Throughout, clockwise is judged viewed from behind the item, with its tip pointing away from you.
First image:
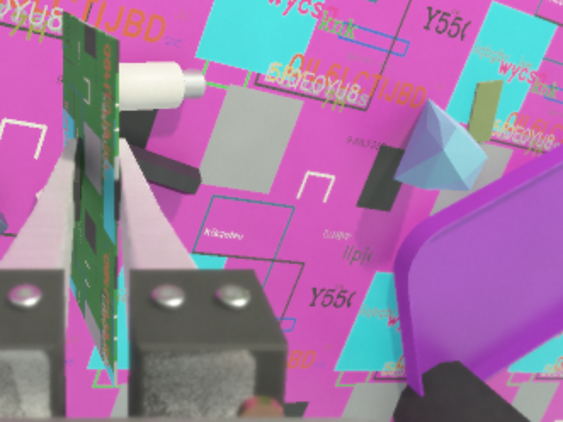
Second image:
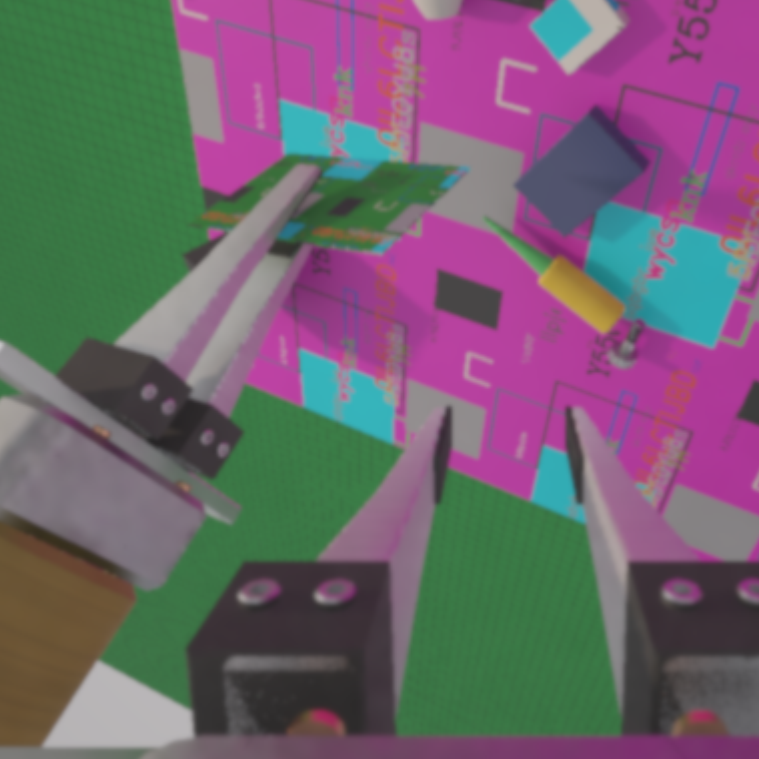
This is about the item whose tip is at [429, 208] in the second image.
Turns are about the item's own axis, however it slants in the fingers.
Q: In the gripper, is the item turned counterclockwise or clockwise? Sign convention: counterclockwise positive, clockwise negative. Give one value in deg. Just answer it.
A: 16
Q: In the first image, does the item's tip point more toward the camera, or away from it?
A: away
